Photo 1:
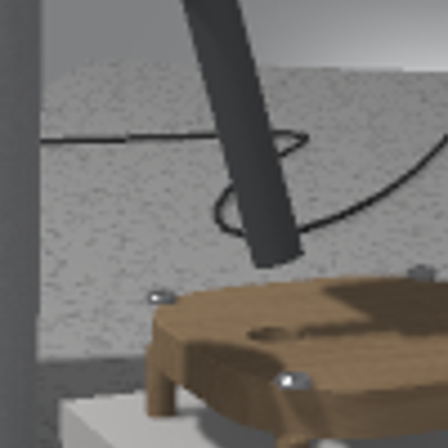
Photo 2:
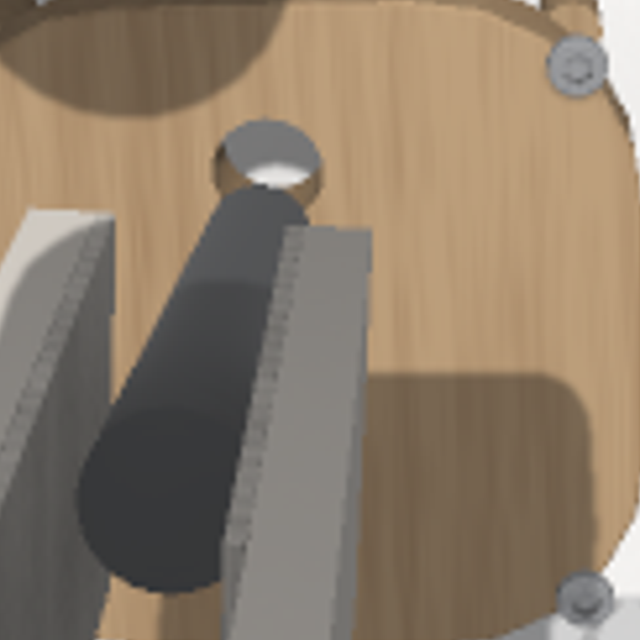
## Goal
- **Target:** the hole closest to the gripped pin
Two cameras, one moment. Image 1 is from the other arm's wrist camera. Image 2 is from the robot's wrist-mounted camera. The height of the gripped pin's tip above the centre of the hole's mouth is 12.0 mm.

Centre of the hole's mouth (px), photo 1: (276,335)
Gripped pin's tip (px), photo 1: (278,258)
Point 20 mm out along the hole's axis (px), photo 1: (278,208)
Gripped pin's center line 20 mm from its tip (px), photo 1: (245,133)
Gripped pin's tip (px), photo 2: (258,236)
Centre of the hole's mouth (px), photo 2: (267,171)
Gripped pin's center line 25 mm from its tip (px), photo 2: (238,297)
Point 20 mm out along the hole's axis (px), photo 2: (242,278)
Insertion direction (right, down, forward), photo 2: [0.05, -0.27, 0.96]
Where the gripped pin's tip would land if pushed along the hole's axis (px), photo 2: (272,175)
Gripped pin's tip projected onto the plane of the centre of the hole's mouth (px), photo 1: (276,334)

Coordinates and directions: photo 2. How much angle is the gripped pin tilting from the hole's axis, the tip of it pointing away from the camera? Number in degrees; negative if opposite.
16

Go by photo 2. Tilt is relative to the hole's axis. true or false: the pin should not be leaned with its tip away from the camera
true
